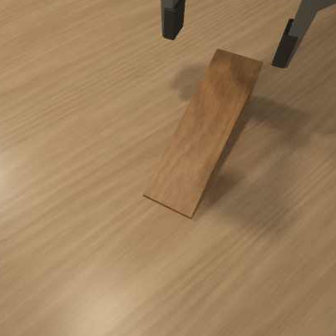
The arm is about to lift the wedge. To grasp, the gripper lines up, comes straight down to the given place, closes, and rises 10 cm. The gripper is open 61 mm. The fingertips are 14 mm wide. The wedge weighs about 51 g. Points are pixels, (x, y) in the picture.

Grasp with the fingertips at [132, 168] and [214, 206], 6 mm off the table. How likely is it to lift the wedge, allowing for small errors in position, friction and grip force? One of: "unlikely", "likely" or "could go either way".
could go either way
